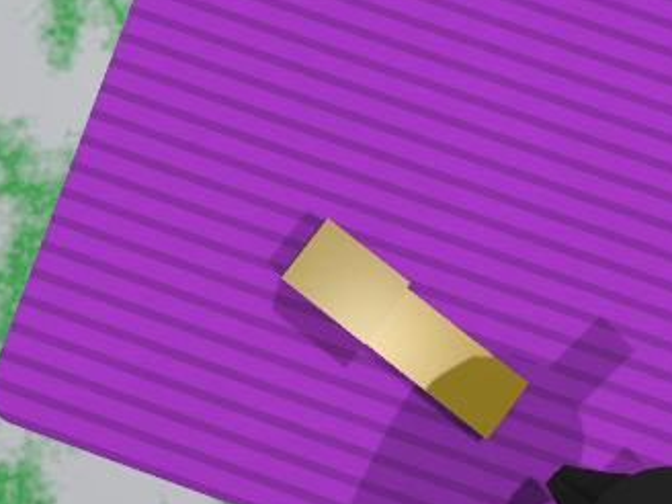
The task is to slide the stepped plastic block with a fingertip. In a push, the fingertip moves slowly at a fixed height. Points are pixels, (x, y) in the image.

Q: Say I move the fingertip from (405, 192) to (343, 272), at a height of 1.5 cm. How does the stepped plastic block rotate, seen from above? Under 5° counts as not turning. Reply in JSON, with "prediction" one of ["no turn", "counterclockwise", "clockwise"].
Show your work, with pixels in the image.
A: In the image, it goes mostly down.
The center of mass is at (372, 304).
The push's line passes left of the center of mass.
Pushing down, left of the center of mass, turns it counterclockwise.
Answer: {"prediction": "counterclockwise"}
